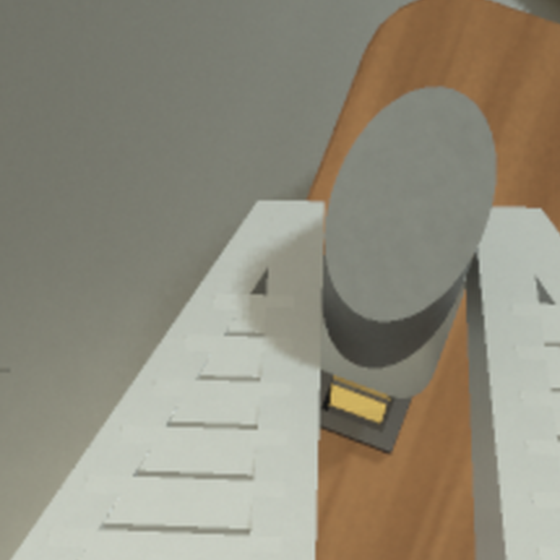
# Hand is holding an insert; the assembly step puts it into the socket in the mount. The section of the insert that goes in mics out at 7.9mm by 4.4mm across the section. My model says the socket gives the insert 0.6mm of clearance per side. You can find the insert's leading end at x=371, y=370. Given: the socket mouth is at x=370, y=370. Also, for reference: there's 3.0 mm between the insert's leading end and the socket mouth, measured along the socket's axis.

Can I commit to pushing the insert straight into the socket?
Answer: Yes. It's lined up and straight, so guide it straight in.
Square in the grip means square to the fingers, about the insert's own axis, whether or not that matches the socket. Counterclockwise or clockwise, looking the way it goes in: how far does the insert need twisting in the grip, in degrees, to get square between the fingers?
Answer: counterclockwise, 19 degrees
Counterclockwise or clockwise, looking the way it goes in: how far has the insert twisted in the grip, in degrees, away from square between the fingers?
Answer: clockwise, 19 degrees
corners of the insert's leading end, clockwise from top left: x=363, y=316, x=413, y=335, x=380, y=424, x=329, y=405
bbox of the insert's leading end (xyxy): [329, 316, 413, 424]
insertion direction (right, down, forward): [0.06, 0.18, 0.98]
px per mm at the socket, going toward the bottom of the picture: 11.8
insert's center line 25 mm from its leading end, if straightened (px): x=385, y=311
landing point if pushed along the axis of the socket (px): x=370, y=376
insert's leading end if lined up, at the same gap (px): x=371, y=365
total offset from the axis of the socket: 0.4 mm
